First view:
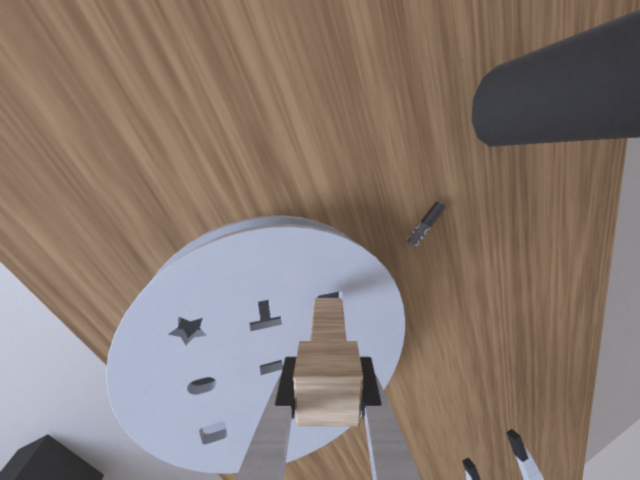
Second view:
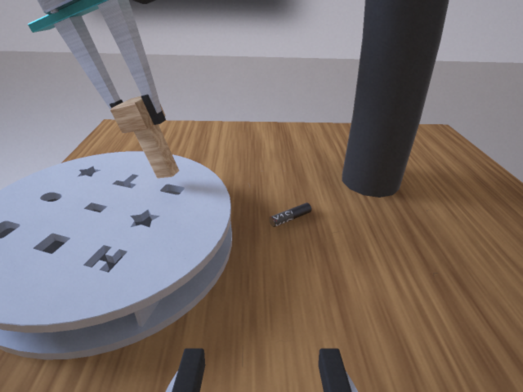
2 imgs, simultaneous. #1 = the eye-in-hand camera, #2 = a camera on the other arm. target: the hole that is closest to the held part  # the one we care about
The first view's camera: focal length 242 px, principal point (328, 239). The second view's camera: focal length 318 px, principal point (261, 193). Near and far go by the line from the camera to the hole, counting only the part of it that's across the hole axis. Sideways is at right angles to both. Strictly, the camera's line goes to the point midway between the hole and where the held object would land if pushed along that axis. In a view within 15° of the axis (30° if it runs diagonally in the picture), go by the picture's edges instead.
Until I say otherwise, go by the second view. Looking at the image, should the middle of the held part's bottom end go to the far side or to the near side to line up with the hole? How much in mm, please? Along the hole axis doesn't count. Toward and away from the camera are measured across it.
Near side, 6.7 mm

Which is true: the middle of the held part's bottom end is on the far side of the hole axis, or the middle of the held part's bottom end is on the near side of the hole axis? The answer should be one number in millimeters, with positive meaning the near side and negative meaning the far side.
-6.7

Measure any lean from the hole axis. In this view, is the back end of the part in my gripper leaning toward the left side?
Yes

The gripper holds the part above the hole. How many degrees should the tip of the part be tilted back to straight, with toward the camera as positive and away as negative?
-10°

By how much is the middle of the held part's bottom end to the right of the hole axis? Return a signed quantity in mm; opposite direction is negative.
-1.5

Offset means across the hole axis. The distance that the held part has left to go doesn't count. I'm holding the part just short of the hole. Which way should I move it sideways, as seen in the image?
Right.
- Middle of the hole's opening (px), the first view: (329, 301)
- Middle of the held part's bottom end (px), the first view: (328, 306)
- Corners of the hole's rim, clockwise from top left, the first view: (316, 295), (342, 290), (342, 306), (317, 311)
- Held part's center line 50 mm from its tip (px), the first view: (328, 369)
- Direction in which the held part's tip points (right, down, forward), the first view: [0.00, -0.31, 0.95]
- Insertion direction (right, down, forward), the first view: [-0.31, -0.28, 0.91]
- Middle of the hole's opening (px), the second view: (172, 189)
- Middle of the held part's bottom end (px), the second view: (168, 174)
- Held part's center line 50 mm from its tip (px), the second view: (142, 120)
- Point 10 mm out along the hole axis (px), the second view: (170, 179)
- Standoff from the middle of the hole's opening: 12.0 mm
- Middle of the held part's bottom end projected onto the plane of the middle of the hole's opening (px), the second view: (170, 185)
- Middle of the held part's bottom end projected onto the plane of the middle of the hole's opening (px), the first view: (322, 296)

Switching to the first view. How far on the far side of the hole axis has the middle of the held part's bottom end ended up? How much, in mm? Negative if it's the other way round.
-6.3

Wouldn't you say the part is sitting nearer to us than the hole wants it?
Yes

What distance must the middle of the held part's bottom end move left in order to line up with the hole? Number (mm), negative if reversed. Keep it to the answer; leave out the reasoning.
-2.6

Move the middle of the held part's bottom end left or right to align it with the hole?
Right
